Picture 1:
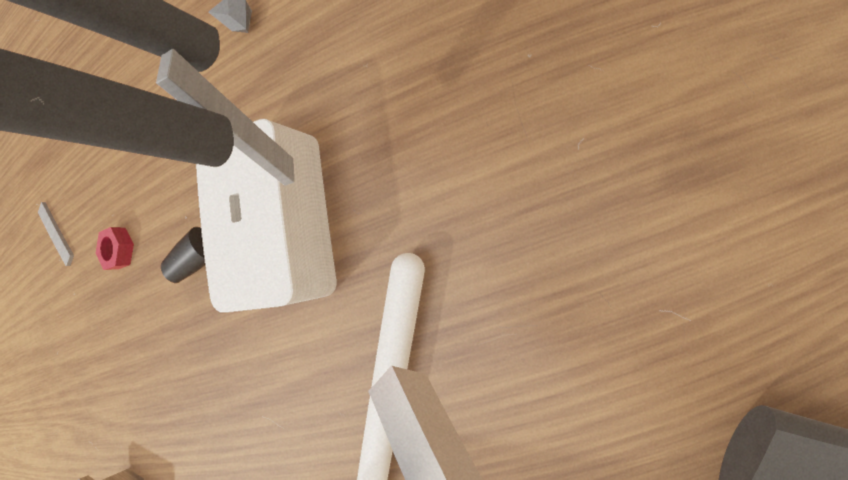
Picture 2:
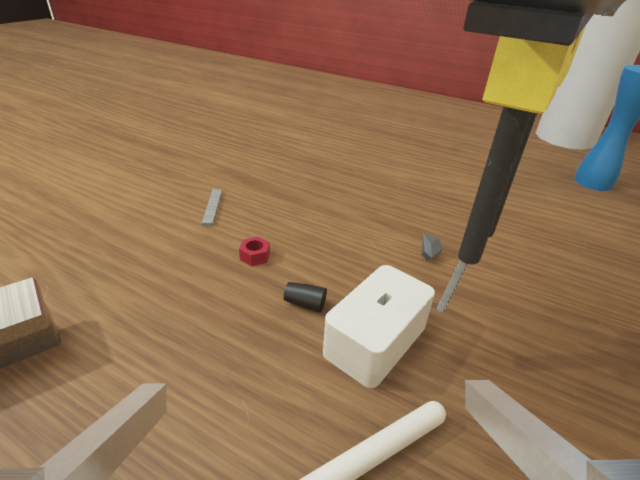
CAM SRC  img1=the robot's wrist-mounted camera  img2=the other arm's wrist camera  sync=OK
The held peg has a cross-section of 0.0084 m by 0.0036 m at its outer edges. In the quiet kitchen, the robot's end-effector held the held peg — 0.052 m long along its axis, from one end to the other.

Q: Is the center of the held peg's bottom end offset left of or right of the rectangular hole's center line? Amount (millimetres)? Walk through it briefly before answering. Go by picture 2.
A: Leading end at [441, 308], rectangular hole at [384, 299]
Gap along the axis ≈ 9.5 mm
Pushed straight in, it lands at [437, 321]
Its miss has a component of 56.4 px right
Scale that way ≈ 1.96 px/mm
Offset = 56.4 / 1.96 = 28.8 mm
Answer: right, 28.8 mm
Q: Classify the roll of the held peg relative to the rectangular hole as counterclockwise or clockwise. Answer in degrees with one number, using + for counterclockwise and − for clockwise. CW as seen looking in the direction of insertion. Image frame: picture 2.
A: 7
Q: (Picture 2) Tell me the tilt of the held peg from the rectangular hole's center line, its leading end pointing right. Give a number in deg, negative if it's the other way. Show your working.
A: Leading end at [441, 308]
20 mm back along its center line: [457, 275]
If it were straight, that would be at [450, 278]
The difference has a component of 7.1 px right
At about 2.21 px/mm, that's 7.1 / 2.21 = 3.2 mm
Its tail end leans asin(3.2 / 20) = 9° that way, so its leading end points left
Answer: -9
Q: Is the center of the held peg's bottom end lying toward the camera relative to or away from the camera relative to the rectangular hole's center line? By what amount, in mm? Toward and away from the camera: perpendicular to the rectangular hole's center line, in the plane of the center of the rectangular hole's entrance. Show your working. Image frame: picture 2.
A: Picture 2: leading end at [441, 308], rectangular hole at [384, 299]
Picture 1: leading end at [289, 171], rectangular hole at [235, 207]
Let g be the gap along the axis, d the offset away from picture 2's camera, and s the offset to the right in picture 2
s ≈ 28.9 mm
In picture 2 it looks 1.1 mm out along the axis: 0.73 g + 0.68 d - 0.06 s = 1.1
In picture 1 it looks -11.5 mm across the axis (down is positive): -0.82 d - 0.57 s = -11.5
Solving: g = 9.5 mm, d = -6.1 mm
Answer: toward, 6.1 mm
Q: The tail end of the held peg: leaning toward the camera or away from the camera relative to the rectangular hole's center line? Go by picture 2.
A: away
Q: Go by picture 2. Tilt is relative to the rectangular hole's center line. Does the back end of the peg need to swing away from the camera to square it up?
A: No
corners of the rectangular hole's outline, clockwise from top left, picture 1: [228, 195], [239, 192], [242, 220], [231, 223]
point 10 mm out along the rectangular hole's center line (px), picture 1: [214, 206]
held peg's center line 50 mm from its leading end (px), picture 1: [171, 71]
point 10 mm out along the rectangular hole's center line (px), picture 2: [387, 285]
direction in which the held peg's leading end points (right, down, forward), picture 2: [-0.28, 0.88, 0.39]
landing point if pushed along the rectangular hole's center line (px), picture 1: [306, 175]
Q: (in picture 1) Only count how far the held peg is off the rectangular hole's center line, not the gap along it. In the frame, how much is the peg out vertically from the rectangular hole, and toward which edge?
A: 13.2 mm, toward the top edge
